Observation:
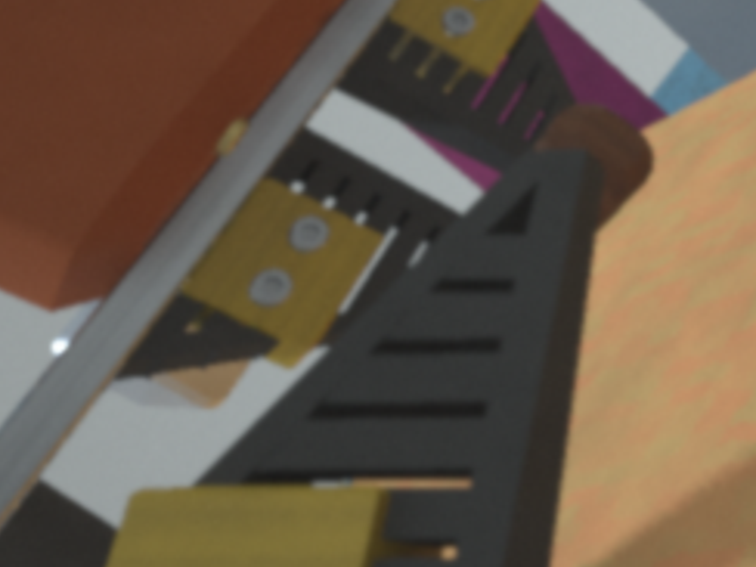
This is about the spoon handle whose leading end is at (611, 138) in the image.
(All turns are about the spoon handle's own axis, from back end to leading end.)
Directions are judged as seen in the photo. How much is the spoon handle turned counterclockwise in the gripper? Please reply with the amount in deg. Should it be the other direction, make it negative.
-9.4
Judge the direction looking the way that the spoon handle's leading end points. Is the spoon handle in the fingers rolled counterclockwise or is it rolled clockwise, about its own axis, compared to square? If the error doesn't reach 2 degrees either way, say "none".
counterclockwise
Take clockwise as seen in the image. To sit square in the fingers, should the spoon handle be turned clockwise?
no
